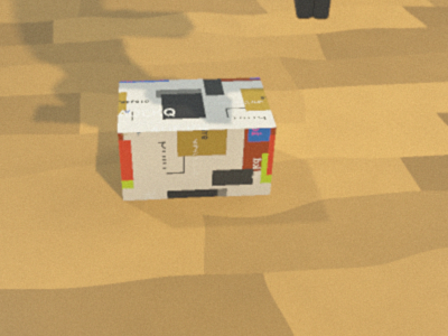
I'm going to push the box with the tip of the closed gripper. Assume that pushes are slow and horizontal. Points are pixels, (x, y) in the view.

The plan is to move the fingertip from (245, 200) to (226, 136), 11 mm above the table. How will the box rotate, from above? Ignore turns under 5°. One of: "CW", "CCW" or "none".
CCW
